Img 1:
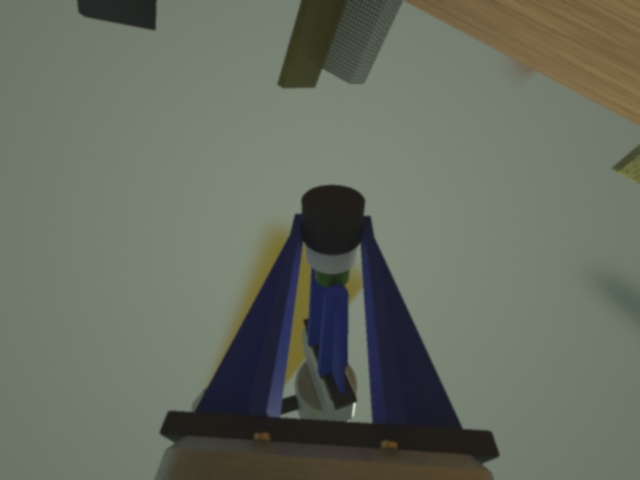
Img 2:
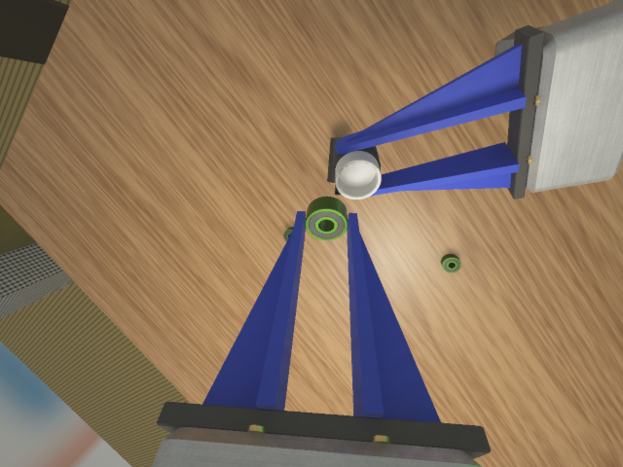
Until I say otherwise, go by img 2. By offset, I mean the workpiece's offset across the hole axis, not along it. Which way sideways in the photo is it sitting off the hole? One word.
left
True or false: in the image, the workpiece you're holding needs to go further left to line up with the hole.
False
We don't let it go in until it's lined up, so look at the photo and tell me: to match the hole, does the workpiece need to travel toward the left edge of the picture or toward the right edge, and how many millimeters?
Toward the right edge, 20.6 mm
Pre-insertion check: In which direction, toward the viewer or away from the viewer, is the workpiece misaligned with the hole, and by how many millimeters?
Away from the viewer, 7.5 mm
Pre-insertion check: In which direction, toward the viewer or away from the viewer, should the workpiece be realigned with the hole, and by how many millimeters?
Toward the viewer, 7.5 mm
